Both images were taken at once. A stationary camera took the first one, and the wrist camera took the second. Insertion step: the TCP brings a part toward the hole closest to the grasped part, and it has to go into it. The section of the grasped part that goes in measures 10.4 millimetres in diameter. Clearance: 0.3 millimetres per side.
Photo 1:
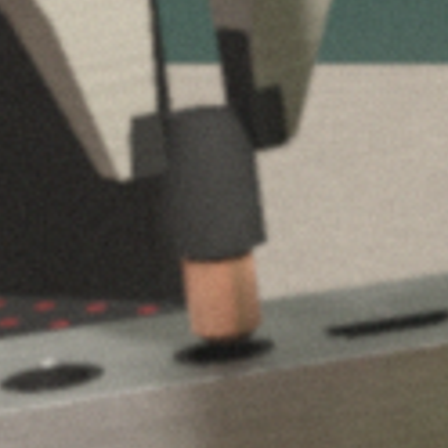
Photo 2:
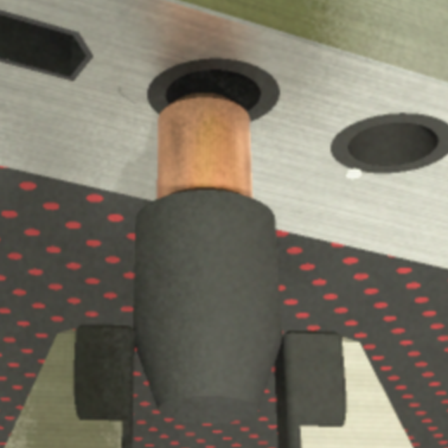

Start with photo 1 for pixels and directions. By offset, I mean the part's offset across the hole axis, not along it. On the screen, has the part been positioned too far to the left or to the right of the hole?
It has been positioned too far to the right.
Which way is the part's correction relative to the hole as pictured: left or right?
Left
